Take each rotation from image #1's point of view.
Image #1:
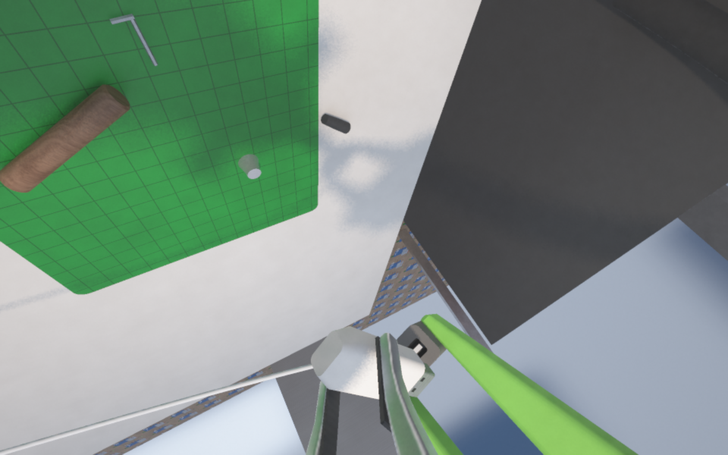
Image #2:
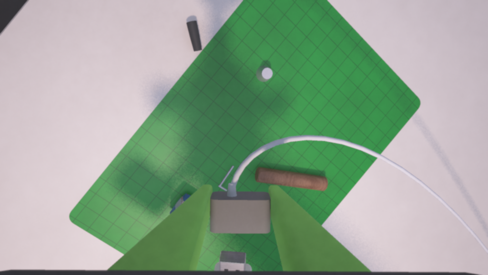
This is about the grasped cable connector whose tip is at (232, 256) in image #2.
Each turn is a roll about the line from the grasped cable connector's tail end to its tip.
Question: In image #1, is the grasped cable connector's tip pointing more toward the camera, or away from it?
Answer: away
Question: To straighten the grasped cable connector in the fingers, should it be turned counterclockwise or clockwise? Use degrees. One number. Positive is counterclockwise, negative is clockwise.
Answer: -13
